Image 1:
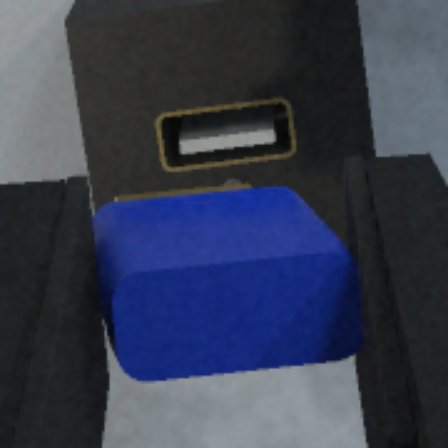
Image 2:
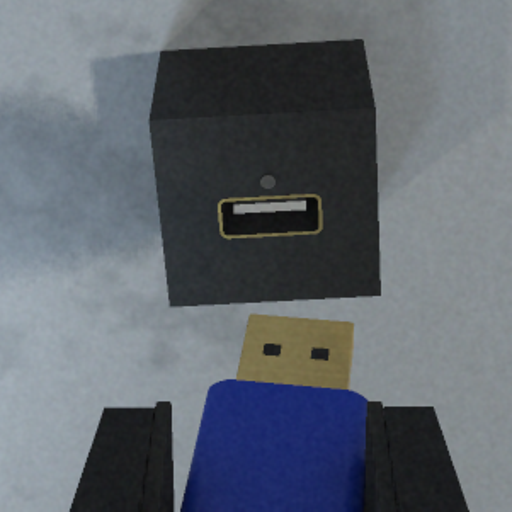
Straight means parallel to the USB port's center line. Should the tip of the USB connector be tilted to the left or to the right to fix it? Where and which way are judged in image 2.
The tip should be tilted to the left.
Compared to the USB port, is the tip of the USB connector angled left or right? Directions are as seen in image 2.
Right.
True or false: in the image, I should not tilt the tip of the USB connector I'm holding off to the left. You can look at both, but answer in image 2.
False
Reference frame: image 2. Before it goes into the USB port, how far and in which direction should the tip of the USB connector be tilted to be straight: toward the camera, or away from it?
6.0° away from the camera
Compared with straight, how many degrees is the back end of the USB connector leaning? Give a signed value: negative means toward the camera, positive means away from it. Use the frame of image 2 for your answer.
+6.0°
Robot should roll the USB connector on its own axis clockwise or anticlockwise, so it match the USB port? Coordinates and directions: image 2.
anticlockwise
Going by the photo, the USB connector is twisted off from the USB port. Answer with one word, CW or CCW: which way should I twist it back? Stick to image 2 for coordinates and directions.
CCW
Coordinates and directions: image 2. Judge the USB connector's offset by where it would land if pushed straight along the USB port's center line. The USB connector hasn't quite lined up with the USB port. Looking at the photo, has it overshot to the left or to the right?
It has overshot to the right.
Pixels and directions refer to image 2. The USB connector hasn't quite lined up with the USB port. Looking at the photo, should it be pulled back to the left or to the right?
It should be pulled back to the left.
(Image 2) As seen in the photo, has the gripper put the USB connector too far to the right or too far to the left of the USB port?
It has put it too far to the right.
